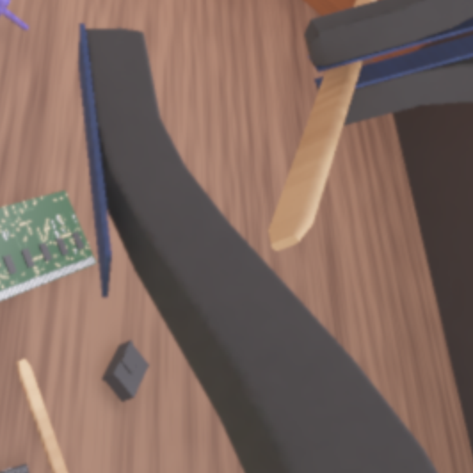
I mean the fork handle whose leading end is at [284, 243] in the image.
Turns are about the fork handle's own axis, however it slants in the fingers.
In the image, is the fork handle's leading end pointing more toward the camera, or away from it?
toward
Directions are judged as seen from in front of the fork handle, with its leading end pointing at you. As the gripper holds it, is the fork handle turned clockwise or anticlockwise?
anticlockwise
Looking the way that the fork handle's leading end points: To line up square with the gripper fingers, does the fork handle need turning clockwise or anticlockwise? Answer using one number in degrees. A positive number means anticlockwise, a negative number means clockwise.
26
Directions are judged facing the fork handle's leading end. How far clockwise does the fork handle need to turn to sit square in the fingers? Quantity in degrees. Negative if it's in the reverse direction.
26
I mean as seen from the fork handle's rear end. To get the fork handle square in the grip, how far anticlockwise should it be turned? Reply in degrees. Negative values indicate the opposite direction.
26
